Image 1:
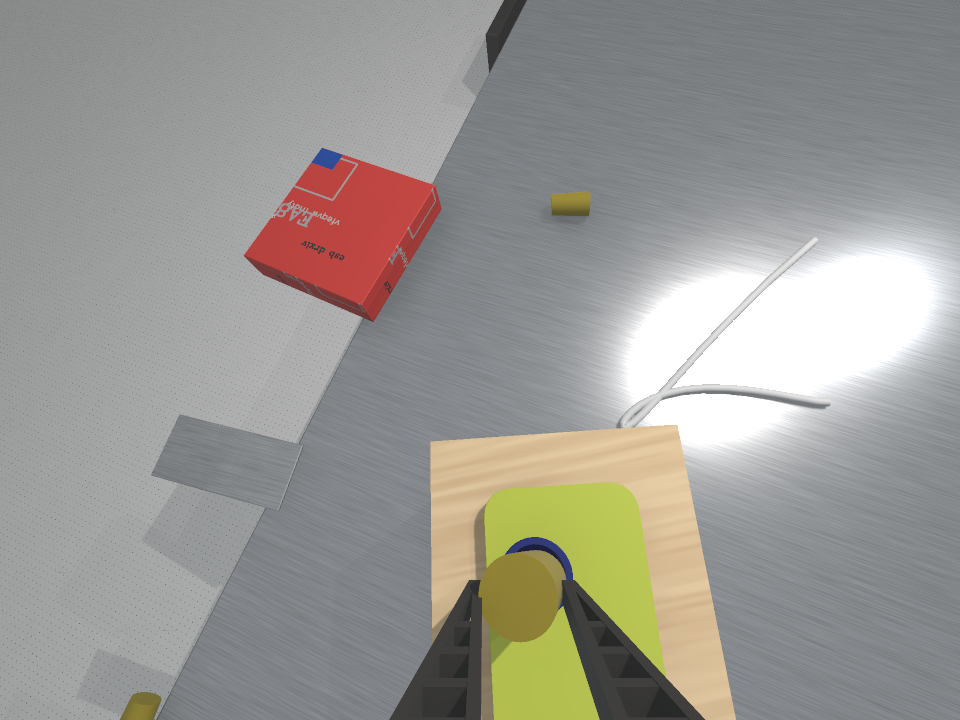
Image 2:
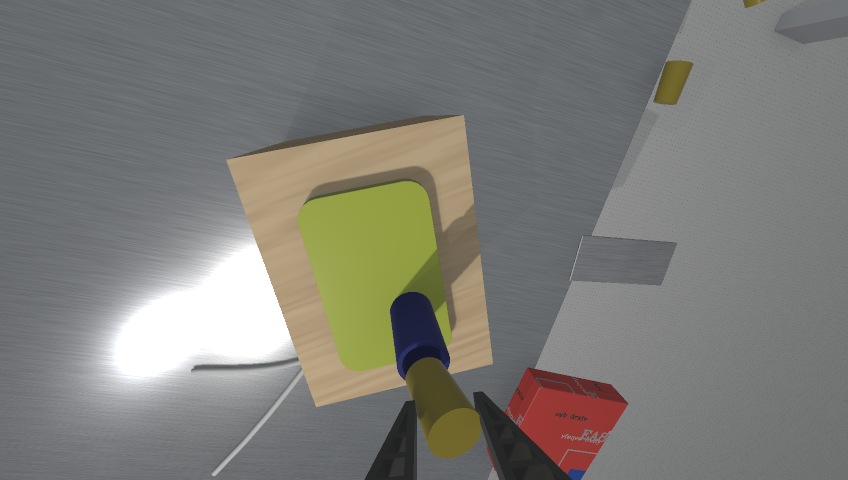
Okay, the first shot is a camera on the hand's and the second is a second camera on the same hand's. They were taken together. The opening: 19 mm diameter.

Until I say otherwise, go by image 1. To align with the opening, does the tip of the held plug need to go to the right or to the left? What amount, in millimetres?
0 mm

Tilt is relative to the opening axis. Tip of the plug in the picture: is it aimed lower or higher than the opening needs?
higher

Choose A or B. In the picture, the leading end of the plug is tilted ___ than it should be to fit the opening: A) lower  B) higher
B

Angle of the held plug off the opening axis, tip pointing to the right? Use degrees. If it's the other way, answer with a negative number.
10

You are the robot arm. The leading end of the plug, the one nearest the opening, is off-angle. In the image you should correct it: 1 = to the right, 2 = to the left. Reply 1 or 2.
2

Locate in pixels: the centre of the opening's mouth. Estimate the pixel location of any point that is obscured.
(536, 576)

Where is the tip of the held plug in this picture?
(537, 580)

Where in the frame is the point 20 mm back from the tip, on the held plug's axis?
(525, 590)

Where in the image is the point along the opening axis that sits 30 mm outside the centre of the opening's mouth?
(536, 584)

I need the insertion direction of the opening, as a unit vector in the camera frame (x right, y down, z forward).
[0.10, 0.35, 0.93]

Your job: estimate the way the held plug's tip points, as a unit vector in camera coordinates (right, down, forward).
[0.26, 0.29, 0.92]

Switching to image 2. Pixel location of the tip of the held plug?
(425, 375)

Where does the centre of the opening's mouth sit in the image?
(423, 363)

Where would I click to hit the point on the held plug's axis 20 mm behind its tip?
(443, 410)

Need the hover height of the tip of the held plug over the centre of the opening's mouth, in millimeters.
8

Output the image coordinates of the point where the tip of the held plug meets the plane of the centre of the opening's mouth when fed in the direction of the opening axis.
(422, 362)

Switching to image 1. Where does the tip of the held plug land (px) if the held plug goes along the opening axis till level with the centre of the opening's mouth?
(537, 578)

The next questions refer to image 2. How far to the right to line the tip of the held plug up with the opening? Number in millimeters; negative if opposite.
0
